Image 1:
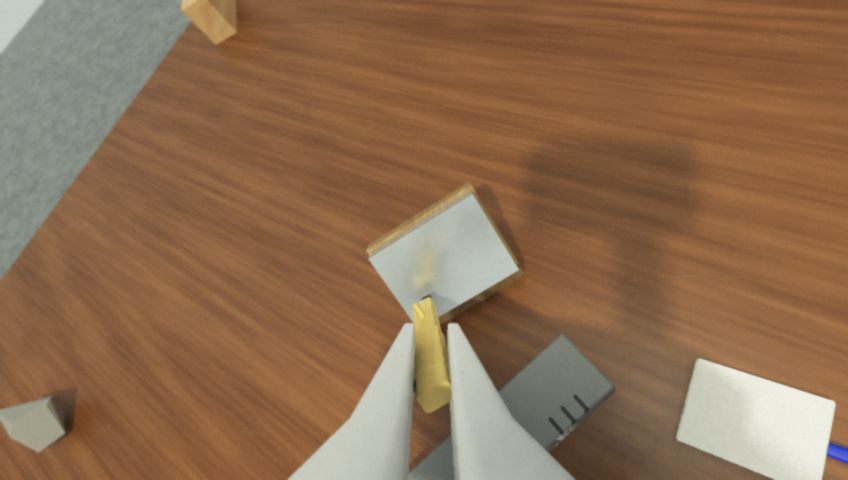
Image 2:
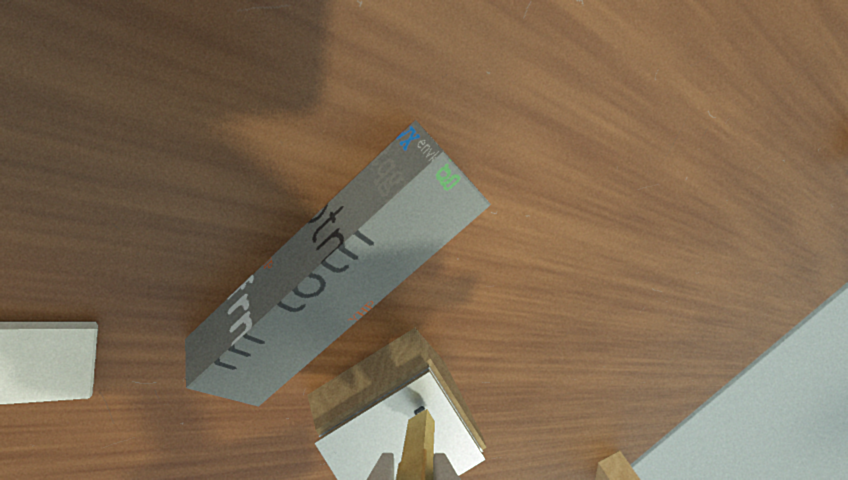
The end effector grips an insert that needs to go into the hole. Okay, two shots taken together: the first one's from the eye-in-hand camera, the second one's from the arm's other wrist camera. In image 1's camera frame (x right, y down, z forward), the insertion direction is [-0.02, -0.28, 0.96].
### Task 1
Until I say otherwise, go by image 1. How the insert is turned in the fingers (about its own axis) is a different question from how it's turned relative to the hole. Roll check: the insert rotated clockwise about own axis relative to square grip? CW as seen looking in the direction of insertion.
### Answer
no
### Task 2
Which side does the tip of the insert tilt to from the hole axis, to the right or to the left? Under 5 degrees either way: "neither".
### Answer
neither
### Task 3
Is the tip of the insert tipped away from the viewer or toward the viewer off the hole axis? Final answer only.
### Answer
away
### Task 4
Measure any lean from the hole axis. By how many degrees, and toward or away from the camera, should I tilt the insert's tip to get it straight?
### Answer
2 degrees, toward the camera.
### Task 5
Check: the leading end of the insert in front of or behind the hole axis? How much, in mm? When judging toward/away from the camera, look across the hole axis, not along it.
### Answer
behind, 0.2 mm
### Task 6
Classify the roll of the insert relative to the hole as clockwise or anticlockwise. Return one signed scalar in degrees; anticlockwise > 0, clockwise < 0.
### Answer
-1
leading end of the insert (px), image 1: (423,301)
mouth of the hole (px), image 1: (426,298)
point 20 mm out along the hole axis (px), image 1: (426,319)
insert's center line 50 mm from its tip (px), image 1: (432,362)
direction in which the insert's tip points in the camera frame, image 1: [-0.07, -0.25, 0.97]
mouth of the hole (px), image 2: (419,410)
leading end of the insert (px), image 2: (422,413)
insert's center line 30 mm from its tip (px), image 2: (417,457)
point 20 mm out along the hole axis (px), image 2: (418,435)
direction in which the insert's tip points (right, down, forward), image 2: [0.07, -0.04, 1.00]
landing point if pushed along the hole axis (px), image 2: (422,410)
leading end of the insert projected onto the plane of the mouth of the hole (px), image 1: (423,298)
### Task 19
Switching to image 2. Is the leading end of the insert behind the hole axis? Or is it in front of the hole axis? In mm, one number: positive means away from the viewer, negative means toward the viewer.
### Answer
-0.2
